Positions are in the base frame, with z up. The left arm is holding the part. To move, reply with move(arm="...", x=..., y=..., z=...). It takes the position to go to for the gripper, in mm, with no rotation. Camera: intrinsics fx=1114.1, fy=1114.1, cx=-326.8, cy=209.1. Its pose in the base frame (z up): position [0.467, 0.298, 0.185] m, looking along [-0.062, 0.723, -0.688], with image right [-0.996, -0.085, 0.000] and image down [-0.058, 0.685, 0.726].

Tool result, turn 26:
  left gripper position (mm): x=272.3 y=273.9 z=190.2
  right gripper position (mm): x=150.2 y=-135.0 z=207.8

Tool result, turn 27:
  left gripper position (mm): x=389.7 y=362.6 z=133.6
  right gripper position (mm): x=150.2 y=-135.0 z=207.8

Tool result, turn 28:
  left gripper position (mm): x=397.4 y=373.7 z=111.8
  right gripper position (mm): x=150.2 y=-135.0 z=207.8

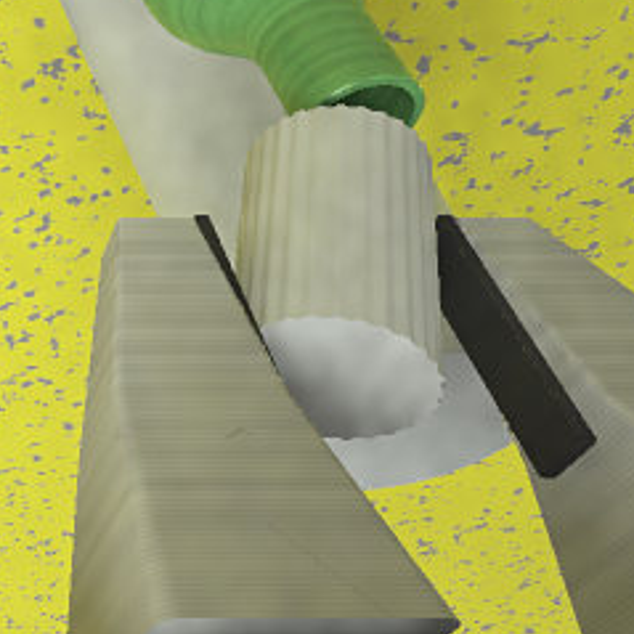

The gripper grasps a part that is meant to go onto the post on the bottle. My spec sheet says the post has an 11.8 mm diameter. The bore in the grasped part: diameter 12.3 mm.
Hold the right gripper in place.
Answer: move(arm="right", x=150.2, y=-135.0, z=207.8)

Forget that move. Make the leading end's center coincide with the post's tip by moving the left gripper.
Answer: move(arm="left", x=394.9, y=369.8, z=108.4)

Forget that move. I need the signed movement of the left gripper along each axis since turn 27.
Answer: x=7.7 y=11.1 z=-21.8
